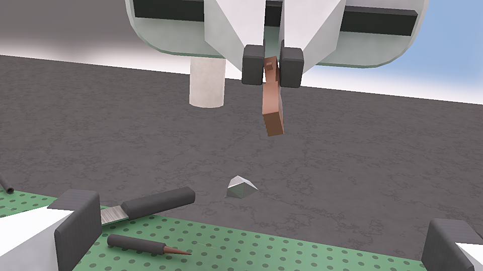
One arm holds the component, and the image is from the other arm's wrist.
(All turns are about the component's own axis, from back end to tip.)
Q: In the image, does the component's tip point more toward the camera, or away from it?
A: Toward
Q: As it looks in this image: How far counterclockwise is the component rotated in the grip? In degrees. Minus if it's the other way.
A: 16.8
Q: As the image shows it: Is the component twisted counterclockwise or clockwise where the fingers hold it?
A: Counterclockwise
